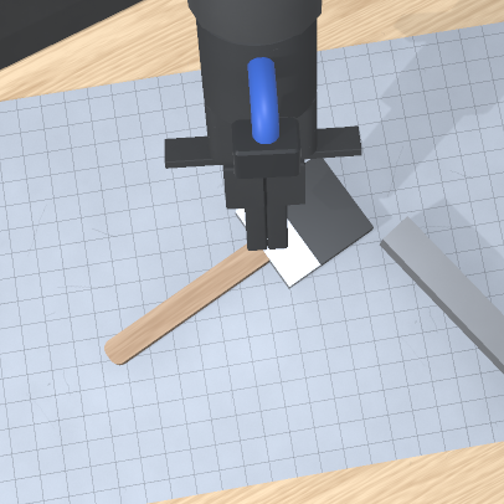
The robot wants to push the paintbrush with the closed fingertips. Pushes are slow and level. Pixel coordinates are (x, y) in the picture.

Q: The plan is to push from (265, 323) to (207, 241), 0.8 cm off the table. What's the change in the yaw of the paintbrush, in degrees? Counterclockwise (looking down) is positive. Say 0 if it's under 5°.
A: -34
